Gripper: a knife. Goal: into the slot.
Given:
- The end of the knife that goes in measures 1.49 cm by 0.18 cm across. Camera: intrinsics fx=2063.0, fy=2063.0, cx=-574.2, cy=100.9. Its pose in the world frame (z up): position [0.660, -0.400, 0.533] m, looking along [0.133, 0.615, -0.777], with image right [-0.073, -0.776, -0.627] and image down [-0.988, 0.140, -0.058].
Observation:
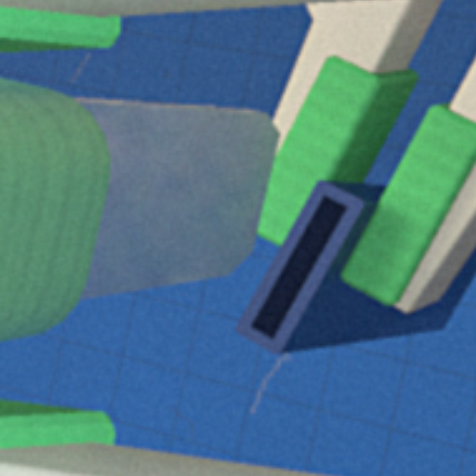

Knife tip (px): (261, 191)
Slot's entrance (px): (298, 267)
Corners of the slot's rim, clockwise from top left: (323, 194), (348, 206), (273, 339), (249, 326)
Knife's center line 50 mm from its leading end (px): (77, 200)
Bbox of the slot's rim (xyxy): [249, 194, 348, 339]
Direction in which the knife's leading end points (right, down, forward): [0.59, 0.02, 0.80]
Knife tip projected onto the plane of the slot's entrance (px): (337, 195)
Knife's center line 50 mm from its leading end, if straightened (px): (59, 178)
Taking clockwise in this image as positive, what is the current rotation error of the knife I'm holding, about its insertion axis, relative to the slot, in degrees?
-15°
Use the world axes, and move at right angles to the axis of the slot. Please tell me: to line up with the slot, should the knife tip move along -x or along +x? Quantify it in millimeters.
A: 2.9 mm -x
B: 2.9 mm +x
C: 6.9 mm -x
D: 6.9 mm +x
C
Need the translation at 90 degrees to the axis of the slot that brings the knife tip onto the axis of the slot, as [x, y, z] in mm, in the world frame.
[-6.9, 4.7, 0.0]
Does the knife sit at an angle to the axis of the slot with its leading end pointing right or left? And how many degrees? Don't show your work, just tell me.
Left, 2°
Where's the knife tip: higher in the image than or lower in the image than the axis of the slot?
Higher
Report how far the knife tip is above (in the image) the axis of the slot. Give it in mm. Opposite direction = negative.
7.4
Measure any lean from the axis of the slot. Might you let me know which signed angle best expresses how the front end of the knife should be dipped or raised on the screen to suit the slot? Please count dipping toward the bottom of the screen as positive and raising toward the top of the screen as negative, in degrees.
+2°
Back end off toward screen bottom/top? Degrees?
Toward screen bottom, 2°
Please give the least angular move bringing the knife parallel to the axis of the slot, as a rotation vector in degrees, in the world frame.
[-1, 2, 0]
